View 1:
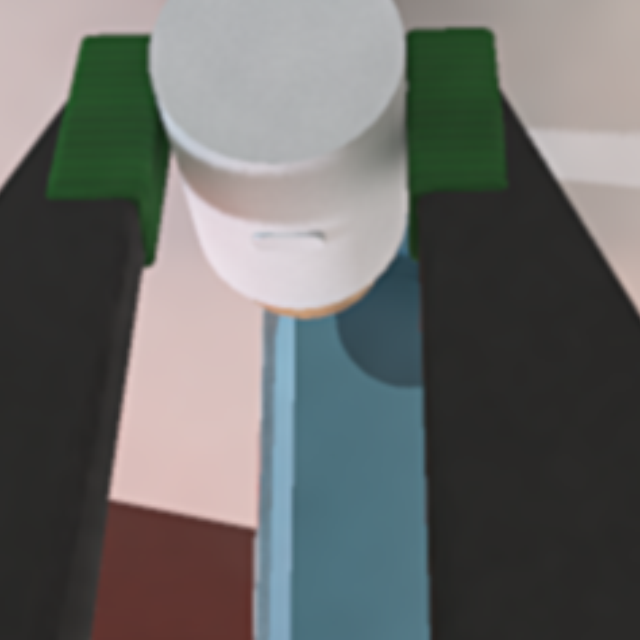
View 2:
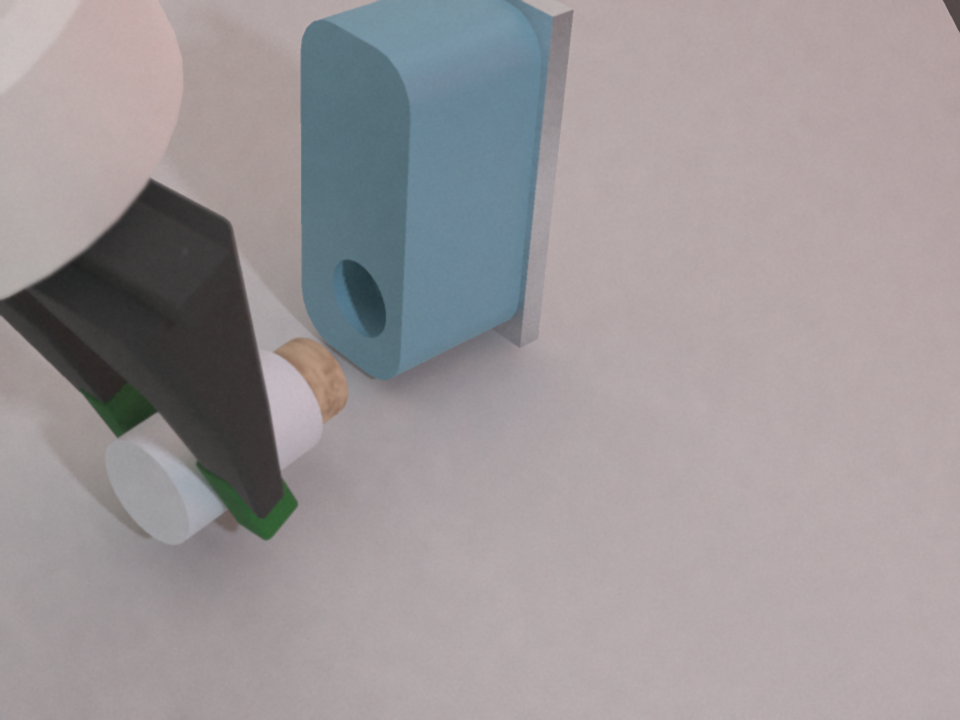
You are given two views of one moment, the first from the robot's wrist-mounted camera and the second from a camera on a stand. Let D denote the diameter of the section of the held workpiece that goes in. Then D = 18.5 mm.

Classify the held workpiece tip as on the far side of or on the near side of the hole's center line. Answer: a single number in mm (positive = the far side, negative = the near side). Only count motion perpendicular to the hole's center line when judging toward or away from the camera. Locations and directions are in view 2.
-10
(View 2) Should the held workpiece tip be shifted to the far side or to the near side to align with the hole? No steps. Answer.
far side
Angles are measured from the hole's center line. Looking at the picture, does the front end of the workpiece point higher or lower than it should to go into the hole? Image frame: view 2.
higher
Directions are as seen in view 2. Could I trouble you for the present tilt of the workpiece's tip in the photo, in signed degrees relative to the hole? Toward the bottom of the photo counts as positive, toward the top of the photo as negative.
-8°
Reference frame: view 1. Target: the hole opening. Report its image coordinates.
[406, 317]
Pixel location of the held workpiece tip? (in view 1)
[307, 246]
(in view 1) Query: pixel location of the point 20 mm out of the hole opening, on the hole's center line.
[430, 267]
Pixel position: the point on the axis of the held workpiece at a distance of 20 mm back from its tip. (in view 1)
[296, 174]
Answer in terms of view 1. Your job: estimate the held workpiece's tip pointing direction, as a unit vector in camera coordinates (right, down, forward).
[0.00, 0.50, 0.87]
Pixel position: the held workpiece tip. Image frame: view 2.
[317, 374]
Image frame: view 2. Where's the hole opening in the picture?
[359, 299]
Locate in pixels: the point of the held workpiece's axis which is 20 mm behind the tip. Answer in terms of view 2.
[250, 421]
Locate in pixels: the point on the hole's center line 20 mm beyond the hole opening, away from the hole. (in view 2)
[287, 331]
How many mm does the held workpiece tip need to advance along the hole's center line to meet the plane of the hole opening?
24 mm
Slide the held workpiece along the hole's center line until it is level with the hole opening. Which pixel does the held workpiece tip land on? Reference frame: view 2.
[402, 333]
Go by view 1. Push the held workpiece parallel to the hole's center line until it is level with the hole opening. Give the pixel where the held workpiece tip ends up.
[291, 308]
